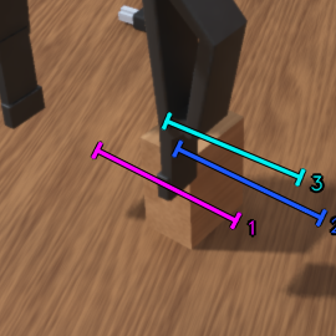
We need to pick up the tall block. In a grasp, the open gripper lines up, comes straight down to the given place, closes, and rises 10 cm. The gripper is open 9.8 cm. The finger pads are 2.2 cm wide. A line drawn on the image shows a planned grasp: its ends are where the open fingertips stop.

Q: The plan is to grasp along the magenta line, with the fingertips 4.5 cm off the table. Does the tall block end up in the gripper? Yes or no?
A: Yes
